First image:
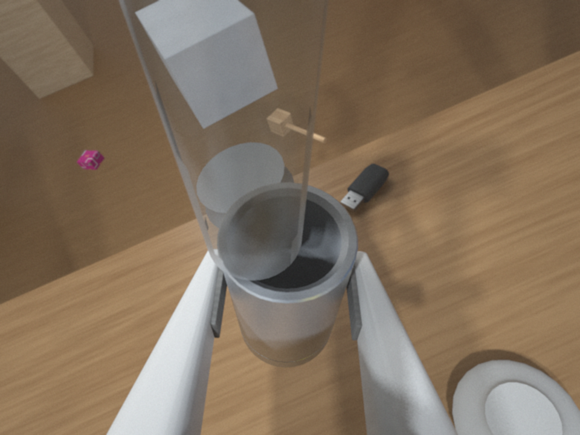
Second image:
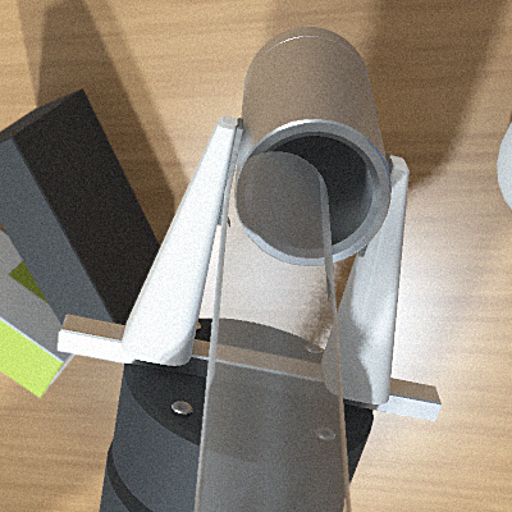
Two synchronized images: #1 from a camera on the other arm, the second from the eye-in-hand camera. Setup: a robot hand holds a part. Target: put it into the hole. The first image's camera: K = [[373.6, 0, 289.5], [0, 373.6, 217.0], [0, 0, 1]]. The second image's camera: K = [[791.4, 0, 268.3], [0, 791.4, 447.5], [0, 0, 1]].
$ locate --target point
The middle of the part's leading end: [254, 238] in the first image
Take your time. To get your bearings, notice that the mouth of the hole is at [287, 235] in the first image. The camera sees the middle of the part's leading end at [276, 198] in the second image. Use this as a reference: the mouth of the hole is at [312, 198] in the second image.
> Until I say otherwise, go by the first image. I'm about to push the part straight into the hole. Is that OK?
No. Swing the part's back end 3° to the far side, pivoting on its tip. Move the part 7.2 mm right. Then push it straight in.
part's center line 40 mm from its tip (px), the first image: [237, 85]
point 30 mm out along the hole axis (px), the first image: [289, 131]
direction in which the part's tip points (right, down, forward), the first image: [-0.03, 0.53, 0.85]
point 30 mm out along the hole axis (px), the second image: [317, 282]
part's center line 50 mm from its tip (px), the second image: [274, 368]
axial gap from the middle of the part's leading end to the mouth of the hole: 0.6 mm
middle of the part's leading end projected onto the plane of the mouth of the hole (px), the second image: [276, 196]
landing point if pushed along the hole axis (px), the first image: [254, 239]
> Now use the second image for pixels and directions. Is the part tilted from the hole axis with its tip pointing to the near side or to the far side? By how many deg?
near side, 3°
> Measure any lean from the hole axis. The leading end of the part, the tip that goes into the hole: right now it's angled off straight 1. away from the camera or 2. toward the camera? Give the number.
2
